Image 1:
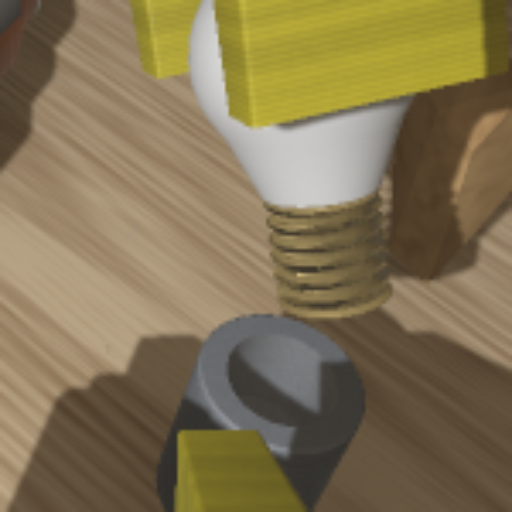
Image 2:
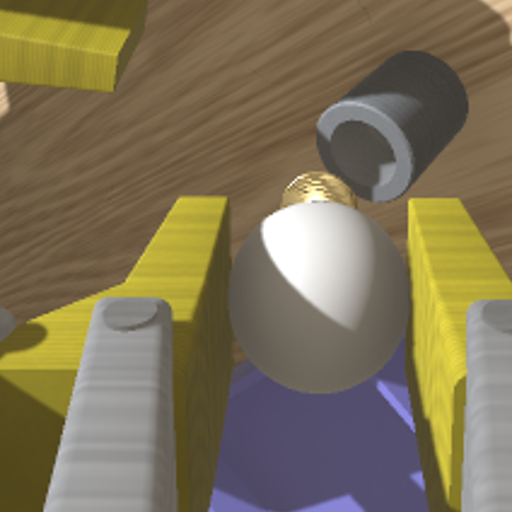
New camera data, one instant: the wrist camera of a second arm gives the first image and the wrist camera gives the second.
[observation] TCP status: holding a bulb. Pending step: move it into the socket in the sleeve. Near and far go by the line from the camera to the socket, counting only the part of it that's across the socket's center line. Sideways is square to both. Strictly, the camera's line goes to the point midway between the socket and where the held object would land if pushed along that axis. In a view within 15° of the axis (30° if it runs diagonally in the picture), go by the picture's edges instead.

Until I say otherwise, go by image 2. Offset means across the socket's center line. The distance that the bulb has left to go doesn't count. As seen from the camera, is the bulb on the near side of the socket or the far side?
far

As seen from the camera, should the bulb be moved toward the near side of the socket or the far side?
near

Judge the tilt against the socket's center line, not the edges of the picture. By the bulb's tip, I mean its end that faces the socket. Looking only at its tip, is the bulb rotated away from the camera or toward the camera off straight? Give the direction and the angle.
Away from the camera, 30.4°

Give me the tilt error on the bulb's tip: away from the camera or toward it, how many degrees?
Away from the camera, 30.4°

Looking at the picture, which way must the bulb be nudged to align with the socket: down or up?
Up
